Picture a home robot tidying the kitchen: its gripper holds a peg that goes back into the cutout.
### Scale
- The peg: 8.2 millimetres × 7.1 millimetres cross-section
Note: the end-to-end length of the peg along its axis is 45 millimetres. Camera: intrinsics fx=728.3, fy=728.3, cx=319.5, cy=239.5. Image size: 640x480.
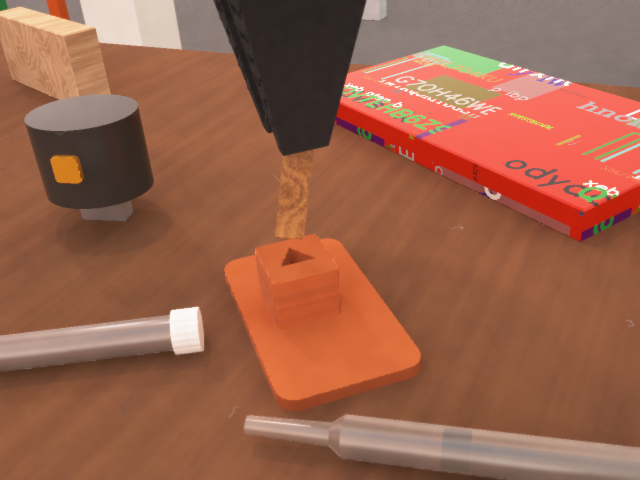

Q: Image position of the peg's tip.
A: [287, 236]
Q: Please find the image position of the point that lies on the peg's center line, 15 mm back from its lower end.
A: [293, 183]
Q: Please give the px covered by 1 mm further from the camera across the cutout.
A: 1.9
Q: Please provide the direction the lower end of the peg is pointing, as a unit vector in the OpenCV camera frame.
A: [-0.11, 0.97, 0.23]
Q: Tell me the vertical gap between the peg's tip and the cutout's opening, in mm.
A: 7 mm
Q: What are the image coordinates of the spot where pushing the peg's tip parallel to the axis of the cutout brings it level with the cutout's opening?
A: [290, 257]
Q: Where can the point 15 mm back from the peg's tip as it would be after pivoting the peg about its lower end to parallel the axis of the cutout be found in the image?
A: [282, 188]
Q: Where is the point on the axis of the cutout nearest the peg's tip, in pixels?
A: [293, 236]
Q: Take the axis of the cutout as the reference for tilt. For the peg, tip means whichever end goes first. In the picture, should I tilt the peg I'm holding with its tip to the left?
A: No
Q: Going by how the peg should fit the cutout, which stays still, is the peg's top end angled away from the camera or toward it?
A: The top end is angled 17 degrees away from the camera.
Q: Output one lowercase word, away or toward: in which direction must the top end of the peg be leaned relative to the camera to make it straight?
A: toward
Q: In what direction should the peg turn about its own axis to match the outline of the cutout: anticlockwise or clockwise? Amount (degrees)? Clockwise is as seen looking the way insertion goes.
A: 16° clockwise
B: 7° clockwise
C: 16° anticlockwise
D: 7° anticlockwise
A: D
